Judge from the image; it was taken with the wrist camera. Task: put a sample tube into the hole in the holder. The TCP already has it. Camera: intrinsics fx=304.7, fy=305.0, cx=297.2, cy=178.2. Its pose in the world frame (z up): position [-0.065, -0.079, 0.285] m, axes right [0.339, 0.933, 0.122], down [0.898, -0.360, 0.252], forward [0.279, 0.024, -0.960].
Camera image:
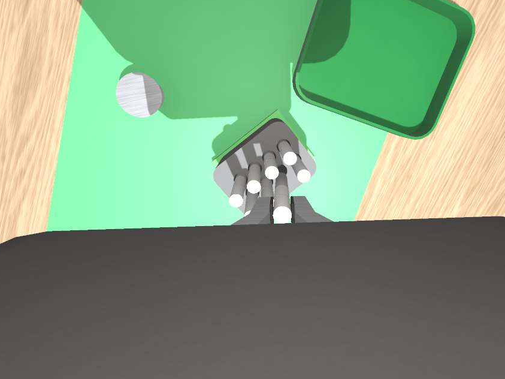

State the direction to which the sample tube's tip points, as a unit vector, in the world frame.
[0.09, 0.04, -1.00]

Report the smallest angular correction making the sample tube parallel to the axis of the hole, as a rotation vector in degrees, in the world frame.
[-2, 5, 0]

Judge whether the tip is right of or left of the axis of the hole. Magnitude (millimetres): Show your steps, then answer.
Tip at (281, 177), hole at (280, 171)
Gap along the axis ≈ 12.2 mm
Pushed straight in, it lands at (280, 173)
Its miss has a component of 0.2 px left
Scale that way ≈ 1.27 px/mm
Offset = 0.2 / 1.27 = 0.2 mm
=> Left, 0.2 mm

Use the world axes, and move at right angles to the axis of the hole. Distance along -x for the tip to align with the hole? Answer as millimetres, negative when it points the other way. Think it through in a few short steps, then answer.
Move right ≈ 0.2 mm, along [0.34, 0.94, 0.00]
Move down in the image ≈ -2.2 mm, along [0.94, -0.34, 0.00]
x: 0.2 × 0.34 + -2.2 × 0.94 = -2.0 mm
=> 2.0

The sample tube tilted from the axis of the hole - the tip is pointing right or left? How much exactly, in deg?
Right, 4°

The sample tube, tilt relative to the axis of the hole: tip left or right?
Right

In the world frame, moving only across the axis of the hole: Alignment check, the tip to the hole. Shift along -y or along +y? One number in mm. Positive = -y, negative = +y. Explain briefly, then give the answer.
Move right ≈ 0.2 mm, along [0.34, 0.94, 0.00]
Move down in the image ≈ -2.2 mm, along [0.94, -0.34, 0.00]
y: 0.2 × 0.94 + -2.2 × -0.34 = 0.9 mm
=> -0.9

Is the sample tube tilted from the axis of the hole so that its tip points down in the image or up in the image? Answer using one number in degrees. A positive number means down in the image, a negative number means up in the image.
4

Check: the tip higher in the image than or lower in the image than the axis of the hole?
Lower

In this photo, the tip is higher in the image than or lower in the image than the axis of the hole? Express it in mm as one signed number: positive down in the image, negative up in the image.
2.2
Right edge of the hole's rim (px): (287, 170)
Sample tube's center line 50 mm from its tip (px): (281, 193)
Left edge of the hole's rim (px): (273, 171)
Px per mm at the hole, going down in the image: 1.2
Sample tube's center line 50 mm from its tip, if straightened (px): (287, 198)
